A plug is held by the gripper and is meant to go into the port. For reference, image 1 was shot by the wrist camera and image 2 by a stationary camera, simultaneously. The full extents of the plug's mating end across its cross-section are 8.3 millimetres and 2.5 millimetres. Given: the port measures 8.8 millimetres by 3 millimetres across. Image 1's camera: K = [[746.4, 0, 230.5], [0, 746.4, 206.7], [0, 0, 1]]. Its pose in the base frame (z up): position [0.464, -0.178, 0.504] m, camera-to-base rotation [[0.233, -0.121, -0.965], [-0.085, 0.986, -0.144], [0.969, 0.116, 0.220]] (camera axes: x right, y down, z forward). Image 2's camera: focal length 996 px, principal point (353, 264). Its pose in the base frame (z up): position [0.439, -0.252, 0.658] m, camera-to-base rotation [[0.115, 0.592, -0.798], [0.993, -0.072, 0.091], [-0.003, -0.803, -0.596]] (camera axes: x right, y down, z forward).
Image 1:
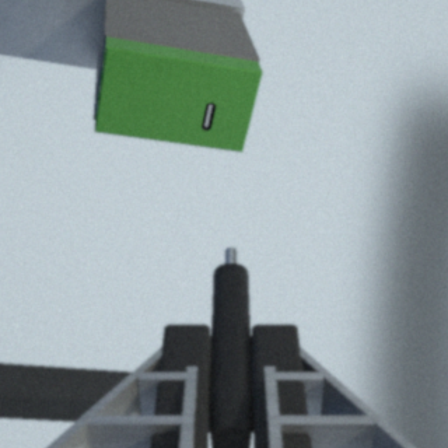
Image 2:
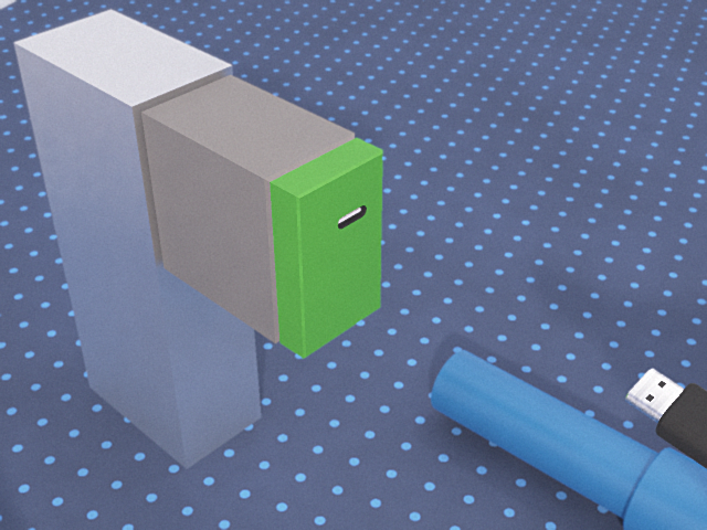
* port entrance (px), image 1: (208, 116)
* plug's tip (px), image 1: (231, 263)
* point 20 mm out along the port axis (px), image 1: (216, 150)
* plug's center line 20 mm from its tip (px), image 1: (231, 329)
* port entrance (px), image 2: (352, 217)
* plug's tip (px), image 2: (638, 384)
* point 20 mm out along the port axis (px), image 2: (424, 255)
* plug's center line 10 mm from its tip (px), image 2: (688, 417)
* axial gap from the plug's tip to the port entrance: 69 mm
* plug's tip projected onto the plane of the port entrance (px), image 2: (352, 227)
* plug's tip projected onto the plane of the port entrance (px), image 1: (199, 115)
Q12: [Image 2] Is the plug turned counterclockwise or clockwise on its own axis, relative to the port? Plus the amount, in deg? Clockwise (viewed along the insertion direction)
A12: 12° counterclockwise
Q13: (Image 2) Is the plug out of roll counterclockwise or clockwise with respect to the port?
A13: counterclockwise
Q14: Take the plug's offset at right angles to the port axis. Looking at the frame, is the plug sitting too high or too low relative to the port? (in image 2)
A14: Too low
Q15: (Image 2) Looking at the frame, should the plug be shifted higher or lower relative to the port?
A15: Higher
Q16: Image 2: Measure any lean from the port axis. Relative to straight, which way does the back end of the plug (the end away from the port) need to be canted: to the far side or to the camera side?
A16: Camera side
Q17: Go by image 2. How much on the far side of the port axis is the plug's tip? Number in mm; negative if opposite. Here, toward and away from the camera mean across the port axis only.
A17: 2
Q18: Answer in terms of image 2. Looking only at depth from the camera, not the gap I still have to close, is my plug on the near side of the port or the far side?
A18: It's on the far side.
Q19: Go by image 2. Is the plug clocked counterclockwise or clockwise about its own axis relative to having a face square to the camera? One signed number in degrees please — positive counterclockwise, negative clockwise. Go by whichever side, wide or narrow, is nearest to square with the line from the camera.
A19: -33
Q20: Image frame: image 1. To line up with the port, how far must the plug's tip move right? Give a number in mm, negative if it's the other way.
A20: 2
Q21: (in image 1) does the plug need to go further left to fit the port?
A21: no
